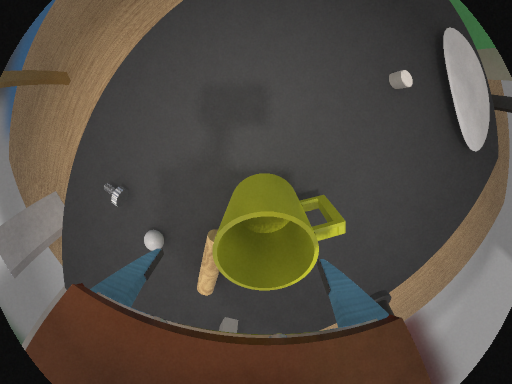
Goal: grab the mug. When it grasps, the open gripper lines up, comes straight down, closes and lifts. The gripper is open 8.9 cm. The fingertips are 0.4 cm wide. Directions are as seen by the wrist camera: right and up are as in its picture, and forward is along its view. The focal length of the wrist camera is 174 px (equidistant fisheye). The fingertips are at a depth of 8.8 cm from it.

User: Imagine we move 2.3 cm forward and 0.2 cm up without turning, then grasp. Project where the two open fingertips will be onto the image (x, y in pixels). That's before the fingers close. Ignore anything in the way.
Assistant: [178, 238] and [306, 245]

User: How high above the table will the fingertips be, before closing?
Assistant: 9.5 cm

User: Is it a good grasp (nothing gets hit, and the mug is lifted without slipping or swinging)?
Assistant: No

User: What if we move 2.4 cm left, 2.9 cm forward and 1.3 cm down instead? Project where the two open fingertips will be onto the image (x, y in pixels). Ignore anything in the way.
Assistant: [157, 251] and [270, 264]

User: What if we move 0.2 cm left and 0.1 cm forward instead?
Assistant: [161, 250] and [314, 261]

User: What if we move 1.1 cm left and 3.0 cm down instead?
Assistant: [155, 290] and [293, 306]

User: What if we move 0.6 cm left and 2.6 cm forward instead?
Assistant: [172, 239] and [296, 248]
